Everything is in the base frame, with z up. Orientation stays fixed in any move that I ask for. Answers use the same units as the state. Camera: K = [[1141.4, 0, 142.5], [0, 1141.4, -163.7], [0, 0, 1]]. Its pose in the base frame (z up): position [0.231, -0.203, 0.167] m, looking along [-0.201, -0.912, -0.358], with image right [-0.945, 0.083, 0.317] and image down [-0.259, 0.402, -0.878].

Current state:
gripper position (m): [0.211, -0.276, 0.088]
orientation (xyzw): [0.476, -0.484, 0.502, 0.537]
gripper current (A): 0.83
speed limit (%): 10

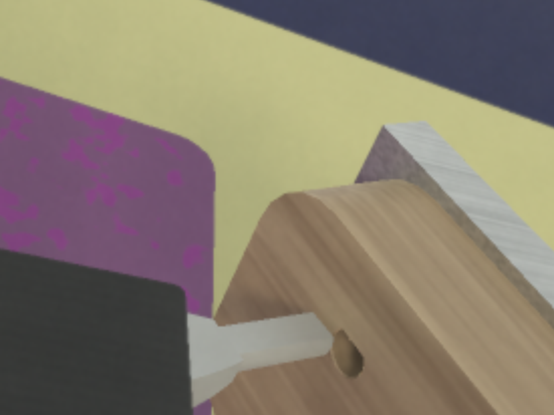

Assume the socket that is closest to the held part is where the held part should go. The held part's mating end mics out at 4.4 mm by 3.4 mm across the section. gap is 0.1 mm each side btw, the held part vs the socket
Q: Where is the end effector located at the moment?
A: [0.211, -0.276, 0.088]
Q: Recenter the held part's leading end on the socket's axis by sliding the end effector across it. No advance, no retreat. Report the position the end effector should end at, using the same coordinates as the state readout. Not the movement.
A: [0.209, -0.273, 0.089]
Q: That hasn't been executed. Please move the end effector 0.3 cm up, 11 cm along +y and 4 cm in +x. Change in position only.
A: [0.040, 0.110, 0.003]
